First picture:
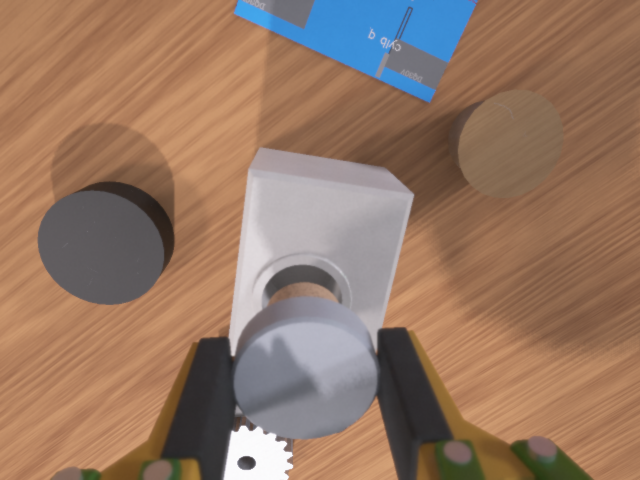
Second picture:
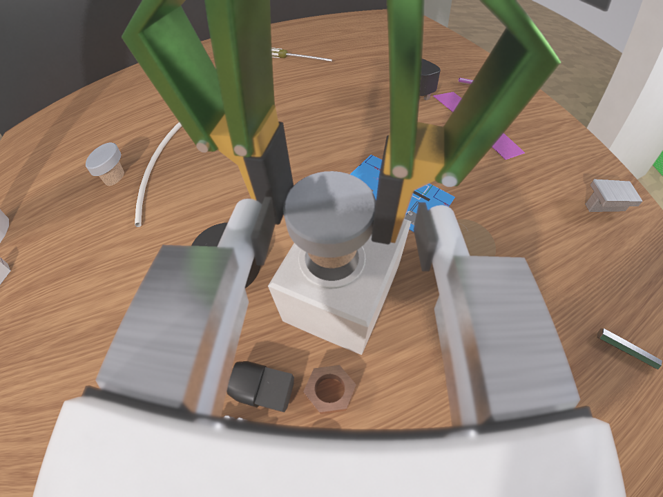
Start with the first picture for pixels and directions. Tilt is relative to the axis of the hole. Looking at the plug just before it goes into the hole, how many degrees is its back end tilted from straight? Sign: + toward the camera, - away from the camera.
-2°
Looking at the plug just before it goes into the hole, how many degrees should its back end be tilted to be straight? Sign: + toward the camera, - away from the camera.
+2°
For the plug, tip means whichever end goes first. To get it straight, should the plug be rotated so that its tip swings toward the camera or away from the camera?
Away from the camera
